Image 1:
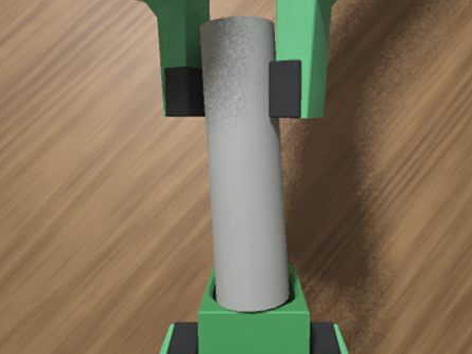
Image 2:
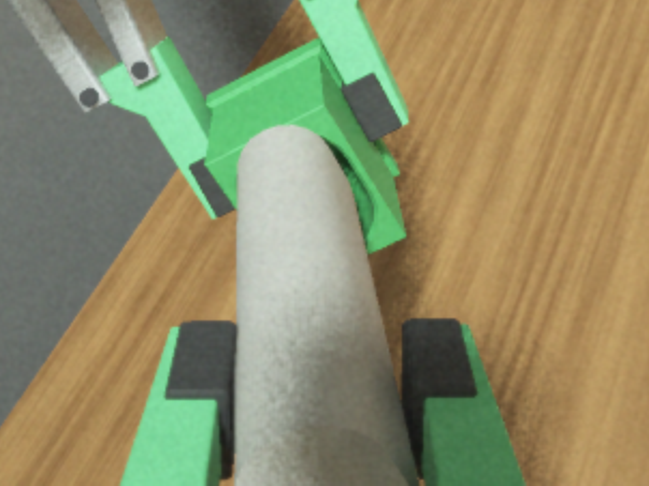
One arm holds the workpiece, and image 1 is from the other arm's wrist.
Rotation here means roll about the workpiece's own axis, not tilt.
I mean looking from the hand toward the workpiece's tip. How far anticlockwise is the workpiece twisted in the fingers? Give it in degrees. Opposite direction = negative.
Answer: 26.3
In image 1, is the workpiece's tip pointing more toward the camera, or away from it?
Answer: away
